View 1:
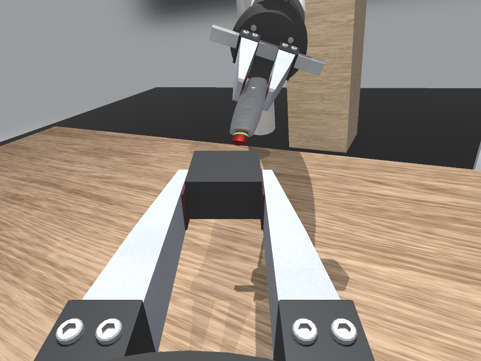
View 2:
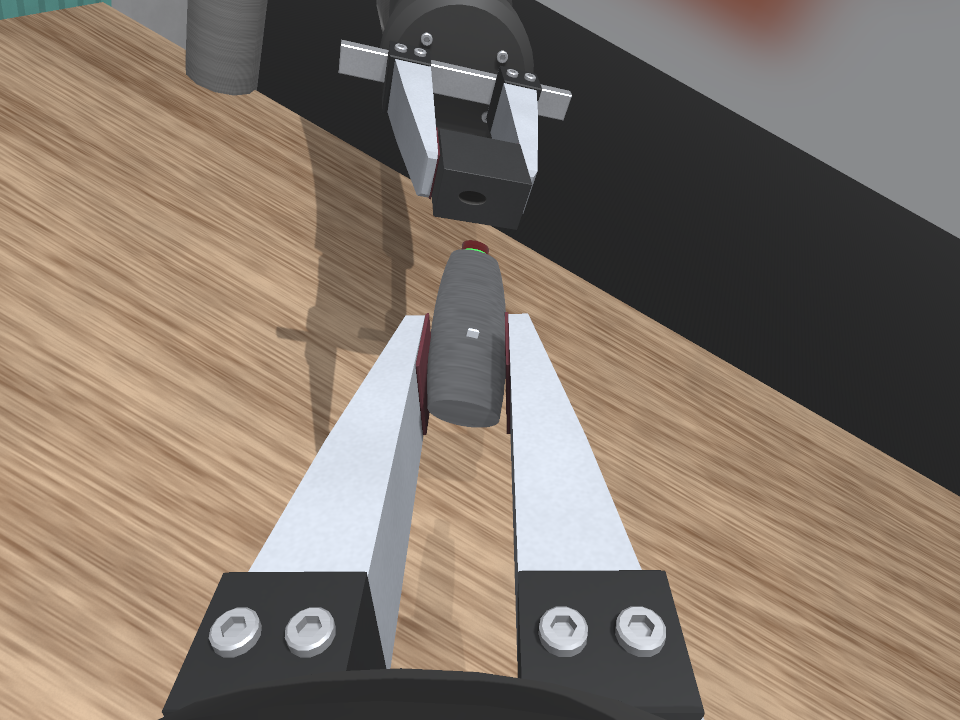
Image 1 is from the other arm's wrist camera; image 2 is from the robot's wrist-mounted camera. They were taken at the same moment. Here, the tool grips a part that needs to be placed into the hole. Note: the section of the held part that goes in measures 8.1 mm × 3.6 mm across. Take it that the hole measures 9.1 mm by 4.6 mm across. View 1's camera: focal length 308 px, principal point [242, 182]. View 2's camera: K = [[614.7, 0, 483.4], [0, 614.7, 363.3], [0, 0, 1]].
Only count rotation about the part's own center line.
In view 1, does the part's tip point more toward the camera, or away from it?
toward
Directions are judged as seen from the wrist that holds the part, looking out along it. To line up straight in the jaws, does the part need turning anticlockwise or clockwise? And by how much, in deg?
anticlockwise, 15 degrees
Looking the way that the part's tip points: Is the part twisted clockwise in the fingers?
yes
